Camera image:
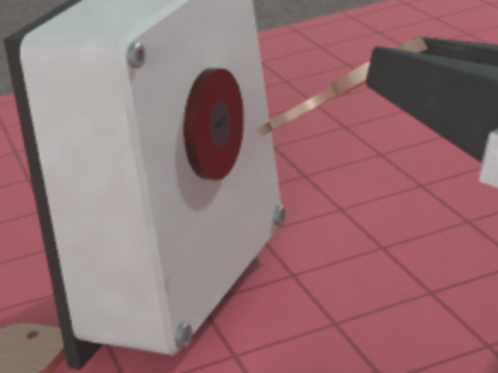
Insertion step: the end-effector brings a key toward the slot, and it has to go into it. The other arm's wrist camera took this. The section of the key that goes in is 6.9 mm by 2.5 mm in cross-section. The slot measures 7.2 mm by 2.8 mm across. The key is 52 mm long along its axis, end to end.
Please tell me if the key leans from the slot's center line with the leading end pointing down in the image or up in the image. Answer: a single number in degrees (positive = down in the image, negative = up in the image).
30
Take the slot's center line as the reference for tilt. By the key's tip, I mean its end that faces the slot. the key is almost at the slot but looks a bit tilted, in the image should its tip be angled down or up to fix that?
its tip should be angled up.
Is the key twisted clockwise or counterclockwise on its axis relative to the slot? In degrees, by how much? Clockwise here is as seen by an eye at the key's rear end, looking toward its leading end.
Hard to tell from this view: probably between 26° clockwise and 6° counterclockwise. A closer look or another angle would help.
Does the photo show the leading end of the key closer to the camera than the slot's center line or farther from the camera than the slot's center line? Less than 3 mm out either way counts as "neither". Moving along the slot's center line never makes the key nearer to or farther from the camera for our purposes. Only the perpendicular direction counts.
neither
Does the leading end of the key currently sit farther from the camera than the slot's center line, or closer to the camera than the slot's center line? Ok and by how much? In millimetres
Closer, 2.2 mm
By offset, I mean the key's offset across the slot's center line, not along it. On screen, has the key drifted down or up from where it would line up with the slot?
Down
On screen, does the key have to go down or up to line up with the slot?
Up
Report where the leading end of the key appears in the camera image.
x=258, y=132
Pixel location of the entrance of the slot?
x=220, y=124
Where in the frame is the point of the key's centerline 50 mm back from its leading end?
x=414, y=47
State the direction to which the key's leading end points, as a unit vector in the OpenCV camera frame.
[-0.79, 0.50, 0.34]
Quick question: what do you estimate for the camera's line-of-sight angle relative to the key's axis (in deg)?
69°
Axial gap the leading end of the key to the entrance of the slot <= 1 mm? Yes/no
No
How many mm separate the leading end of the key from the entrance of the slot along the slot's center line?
13.1 mm
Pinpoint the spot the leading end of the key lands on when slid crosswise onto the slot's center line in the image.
x=262, y=126
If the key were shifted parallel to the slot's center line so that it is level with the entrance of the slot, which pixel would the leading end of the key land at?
x=216, y=130
